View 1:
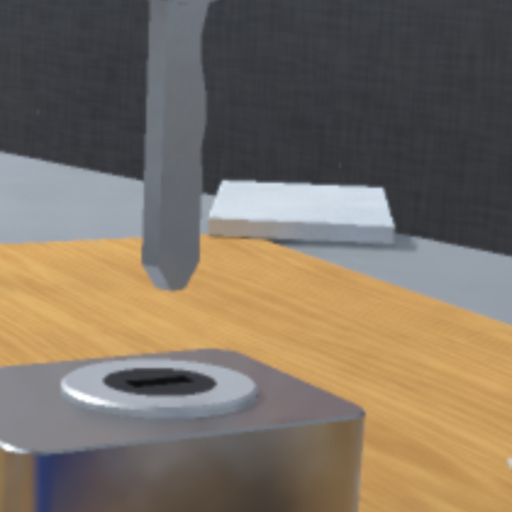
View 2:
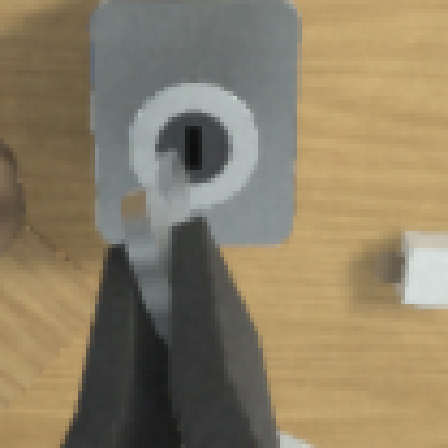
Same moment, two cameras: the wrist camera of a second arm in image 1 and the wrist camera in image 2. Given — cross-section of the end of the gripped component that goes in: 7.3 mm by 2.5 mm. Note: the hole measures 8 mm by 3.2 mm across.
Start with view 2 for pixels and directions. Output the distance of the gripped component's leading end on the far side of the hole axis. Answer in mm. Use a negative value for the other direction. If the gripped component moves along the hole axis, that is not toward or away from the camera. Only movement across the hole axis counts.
-0.5
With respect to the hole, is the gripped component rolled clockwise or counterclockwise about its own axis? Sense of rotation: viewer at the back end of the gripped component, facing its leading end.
counterclockwise
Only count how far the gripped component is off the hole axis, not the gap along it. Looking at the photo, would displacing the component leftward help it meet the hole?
No
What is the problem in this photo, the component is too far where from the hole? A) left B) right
A
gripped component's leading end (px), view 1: (170, 288)
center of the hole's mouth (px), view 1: (159, 381)
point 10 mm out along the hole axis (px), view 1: (162, 296)
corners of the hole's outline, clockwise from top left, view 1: (122, 381), (183, 375), (196, 382), (135, 388)
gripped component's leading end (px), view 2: (175, 166)
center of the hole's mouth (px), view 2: (193, 148)
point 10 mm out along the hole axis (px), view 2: (194, 166)
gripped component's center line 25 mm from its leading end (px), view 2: (172, 224)
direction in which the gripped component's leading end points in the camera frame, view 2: [0.01, -0.40, 0.92]
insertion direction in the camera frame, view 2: [0.00, -0.40, 0.92]
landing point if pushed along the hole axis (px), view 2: (176, 145)
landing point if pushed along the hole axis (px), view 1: (167, 388)
